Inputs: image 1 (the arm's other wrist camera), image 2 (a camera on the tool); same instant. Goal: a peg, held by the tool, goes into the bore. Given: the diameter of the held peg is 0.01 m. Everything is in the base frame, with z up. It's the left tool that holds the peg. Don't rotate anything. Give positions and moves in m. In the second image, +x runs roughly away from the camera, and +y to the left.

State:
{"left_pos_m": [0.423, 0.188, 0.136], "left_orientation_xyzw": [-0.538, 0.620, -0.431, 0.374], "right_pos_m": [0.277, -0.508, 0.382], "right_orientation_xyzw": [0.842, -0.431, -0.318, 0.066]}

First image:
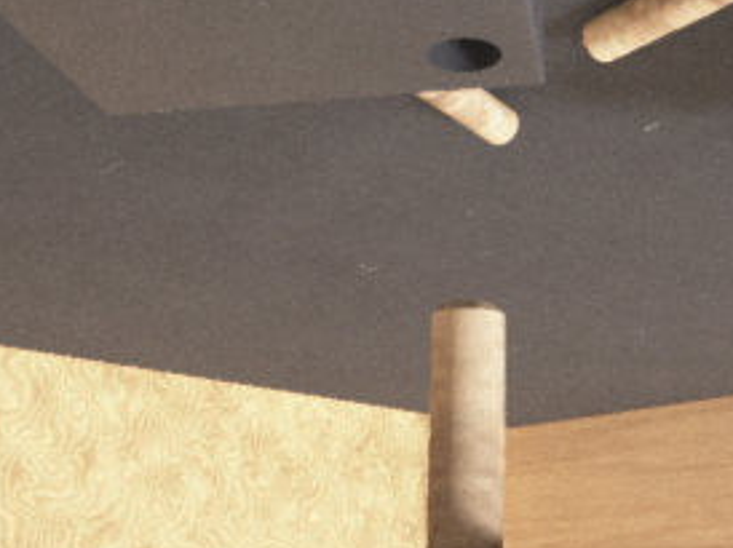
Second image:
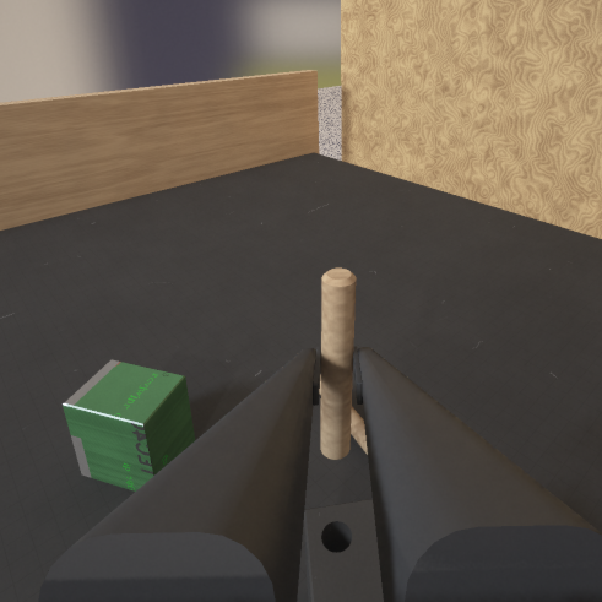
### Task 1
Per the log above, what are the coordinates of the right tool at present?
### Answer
[0.277, -0.508, 0.382]
